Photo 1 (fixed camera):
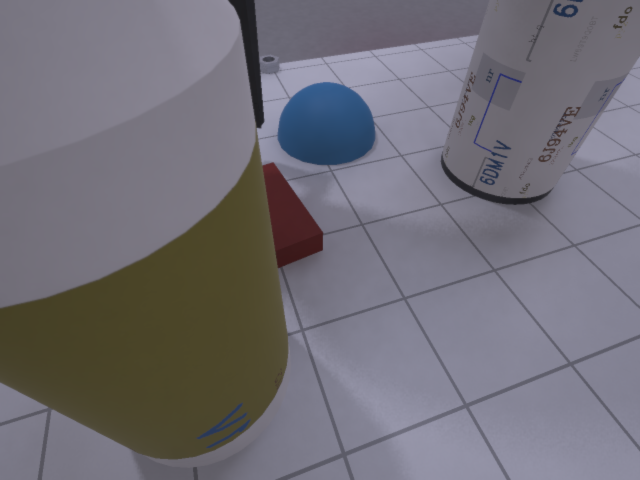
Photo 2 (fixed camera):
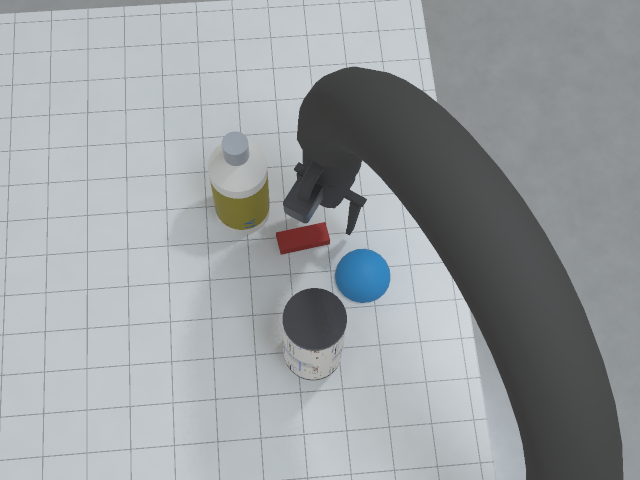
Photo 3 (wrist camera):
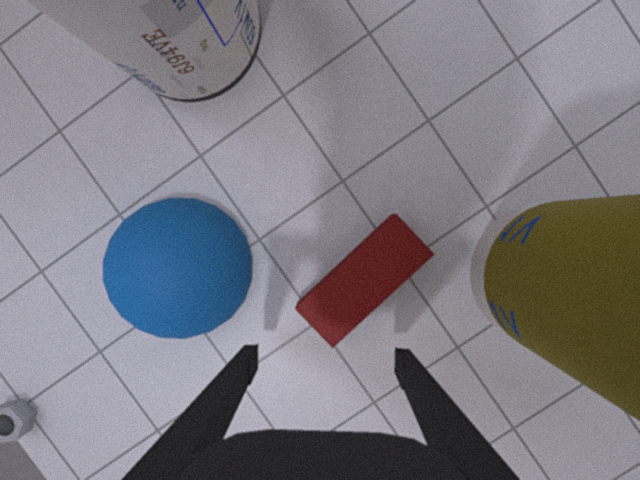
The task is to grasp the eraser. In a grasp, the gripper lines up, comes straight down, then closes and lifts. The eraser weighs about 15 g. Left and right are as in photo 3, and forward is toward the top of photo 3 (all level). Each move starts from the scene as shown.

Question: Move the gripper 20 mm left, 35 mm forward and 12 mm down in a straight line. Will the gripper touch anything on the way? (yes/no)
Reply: yes

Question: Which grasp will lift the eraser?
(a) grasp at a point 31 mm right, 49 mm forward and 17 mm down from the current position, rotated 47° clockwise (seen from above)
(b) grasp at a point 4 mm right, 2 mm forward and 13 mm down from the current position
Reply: (a)

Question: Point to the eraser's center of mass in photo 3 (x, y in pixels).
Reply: (362, 279)

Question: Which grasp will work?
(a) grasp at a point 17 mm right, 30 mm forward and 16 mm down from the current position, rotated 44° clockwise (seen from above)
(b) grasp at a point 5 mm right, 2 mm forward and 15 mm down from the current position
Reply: (a)

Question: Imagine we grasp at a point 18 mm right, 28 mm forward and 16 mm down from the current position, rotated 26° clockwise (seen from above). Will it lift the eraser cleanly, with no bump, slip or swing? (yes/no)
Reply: yes

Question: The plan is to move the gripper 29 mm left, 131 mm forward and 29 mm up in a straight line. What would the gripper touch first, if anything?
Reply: The can

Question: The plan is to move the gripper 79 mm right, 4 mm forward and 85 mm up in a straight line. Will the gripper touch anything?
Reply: Yes.

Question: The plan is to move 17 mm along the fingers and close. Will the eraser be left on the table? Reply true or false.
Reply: true

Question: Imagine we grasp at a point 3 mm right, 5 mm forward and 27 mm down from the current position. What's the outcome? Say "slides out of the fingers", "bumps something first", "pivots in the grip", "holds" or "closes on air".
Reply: bumps something first

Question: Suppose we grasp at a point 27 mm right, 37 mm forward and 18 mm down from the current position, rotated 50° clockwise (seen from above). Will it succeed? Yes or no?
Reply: Yes
